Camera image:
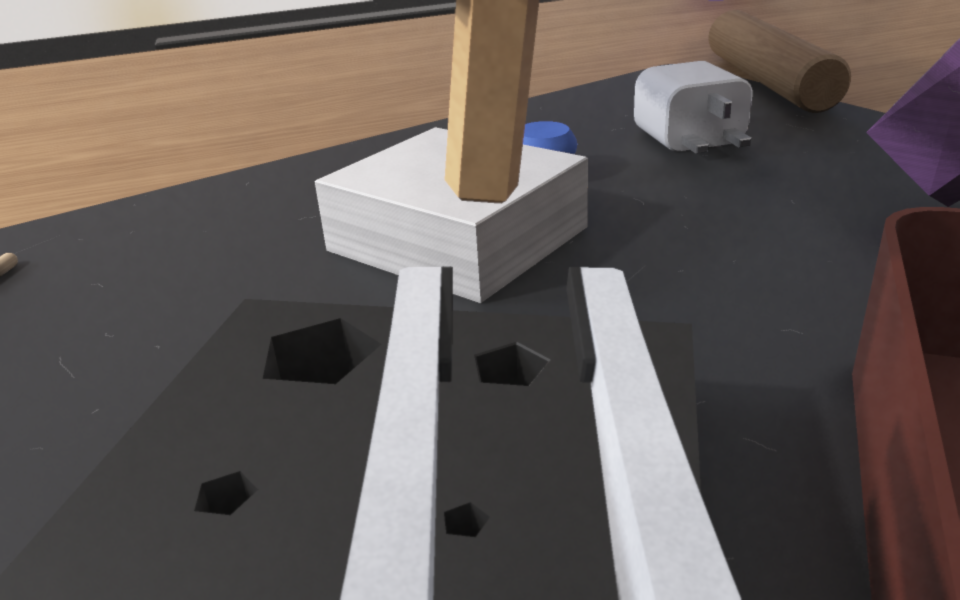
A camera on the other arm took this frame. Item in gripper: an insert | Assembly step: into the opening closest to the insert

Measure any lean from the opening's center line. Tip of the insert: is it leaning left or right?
Left.
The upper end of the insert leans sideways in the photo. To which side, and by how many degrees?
Right, 8.1°
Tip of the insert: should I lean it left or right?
Right.
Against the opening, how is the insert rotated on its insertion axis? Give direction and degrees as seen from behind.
Anticlockwise 12.2°
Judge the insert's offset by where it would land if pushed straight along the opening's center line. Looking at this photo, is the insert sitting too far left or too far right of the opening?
It's sitting too far left.
